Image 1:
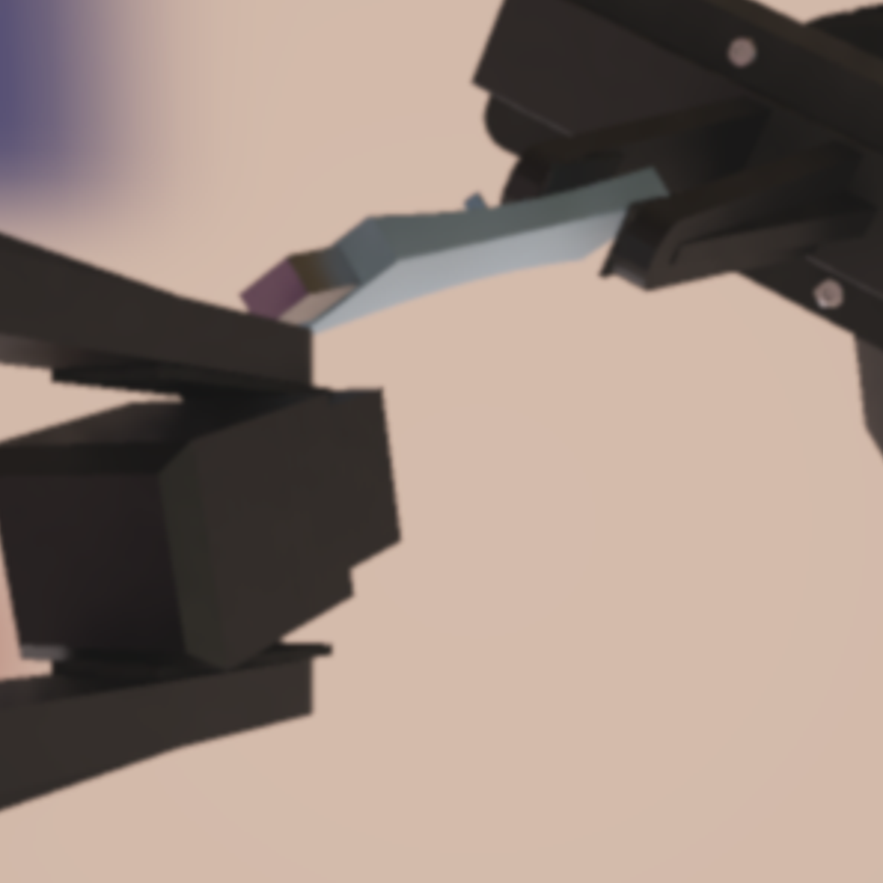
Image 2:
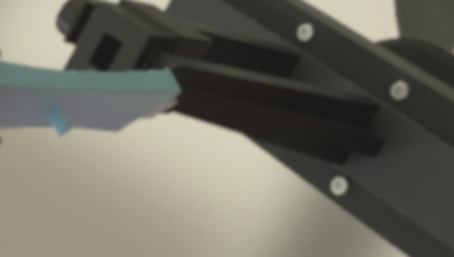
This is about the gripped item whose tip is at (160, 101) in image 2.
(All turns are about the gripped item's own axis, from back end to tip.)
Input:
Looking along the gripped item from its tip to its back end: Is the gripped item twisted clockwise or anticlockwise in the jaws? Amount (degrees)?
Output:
Clockwise, 31°
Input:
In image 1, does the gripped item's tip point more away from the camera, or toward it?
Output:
Toward
